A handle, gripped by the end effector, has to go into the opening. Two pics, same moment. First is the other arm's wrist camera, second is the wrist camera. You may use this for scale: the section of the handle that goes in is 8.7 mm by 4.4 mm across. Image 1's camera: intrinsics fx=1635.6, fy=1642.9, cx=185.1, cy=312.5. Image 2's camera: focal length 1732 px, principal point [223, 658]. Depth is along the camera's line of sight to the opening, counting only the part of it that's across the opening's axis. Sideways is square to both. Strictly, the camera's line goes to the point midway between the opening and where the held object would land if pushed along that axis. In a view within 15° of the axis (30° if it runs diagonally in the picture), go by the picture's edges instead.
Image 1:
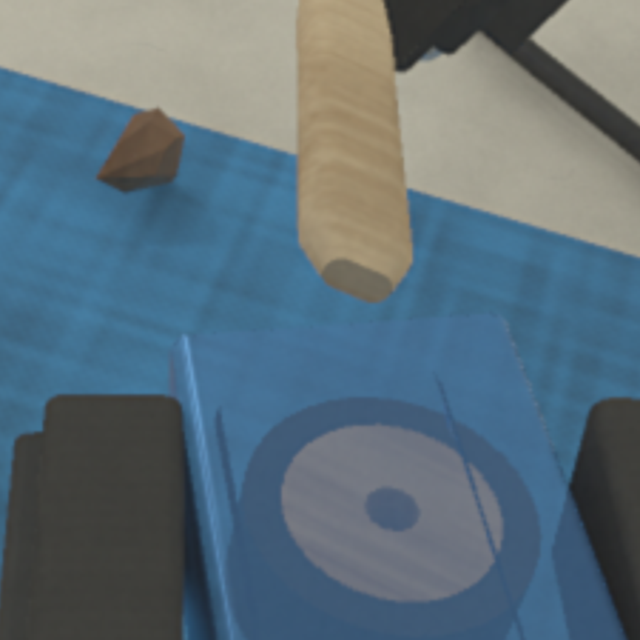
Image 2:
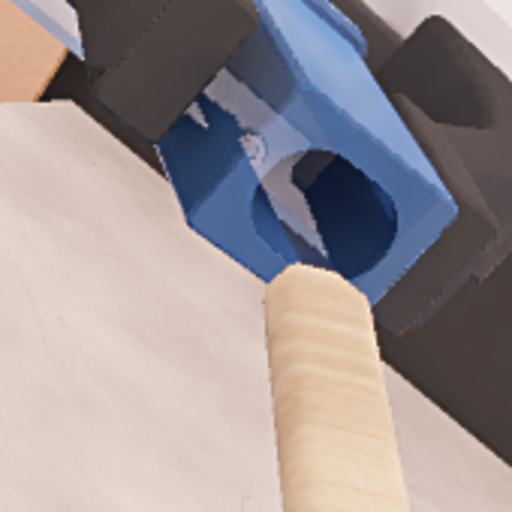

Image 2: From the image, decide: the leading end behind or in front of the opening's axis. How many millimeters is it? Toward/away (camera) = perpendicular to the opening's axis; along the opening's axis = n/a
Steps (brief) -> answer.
Image 2: leading end at [313, 283], opening at [325, 217]
Image 1: leading end at [357, 281], opening at [329, 413]
Let g be the gap along the axis, d the offset away from image 2's camera, and s the offset to the right in image 2
s ≈ -3.4 mm
In image 2 it looks 4.0 mm out along the axis: 0.52 g + 0.85 d + 0.02 s = 4.0
In image 1 it looks 8.4 mm out along the axis: 0.75 g - 0.09 d + 0.66 s = 8.4
Solving: g = 13.8 mm, d = -3.6 mm
Final answer: 3.6 mm in front
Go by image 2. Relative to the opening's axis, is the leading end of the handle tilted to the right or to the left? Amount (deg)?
8° right
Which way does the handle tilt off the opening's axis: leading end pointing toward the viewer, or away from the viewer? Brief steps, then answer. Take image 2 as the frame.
Leading end at [313, 283]
30 mm back along its center line: [342, 486]
If it were straight, that would be at [419, 500]
The difference has a component of 42.5 px toward the viewer
At about 11.23 px/mm, that's 42.5 / 11.23 = 3.8 mm
Its tail end leans asin(3.8 / 30) = 7° that way, so its leading end points away from the viewer
Final answer: away
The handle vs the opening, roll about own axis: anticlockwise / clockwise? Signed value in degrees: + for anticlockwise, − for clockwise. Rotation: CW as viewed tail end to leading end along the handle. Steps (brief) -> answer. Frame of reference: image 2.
Across its leading end, its midline runs from [282, 275] to [343, 290]
Matched to the opening, that would run from [289, 263] to [336, 302]
So it's rolled about 25° anticlockwise
Final answer: 25
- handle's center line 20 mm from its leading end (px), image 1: [349, 127]
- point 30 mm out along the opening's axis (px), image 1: [257, 125]
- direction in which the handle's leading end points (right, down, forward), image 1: [-0.05, 0.62, -0.78]
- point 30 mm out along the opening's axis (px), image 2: [424, 403]
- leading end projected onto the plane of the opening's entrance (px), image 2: [274, 203]
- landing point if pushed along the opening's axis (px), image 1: [399, 426]
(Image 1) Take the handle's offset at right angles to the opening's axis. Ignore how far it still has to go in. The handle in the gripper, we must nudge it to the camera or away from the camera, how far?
To the camera, 3.0 mm.
